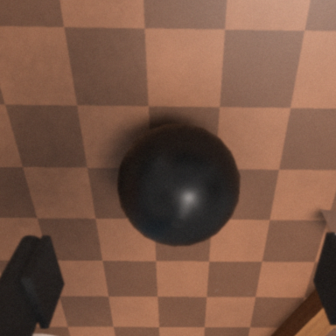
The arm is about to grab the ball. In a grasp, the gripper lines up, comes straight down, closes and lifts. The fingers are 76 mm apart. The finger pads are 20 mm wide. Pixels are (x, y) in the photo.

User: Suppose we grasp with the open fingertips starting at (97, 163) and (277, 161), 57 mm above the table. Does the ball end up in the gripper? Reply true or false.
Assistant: false
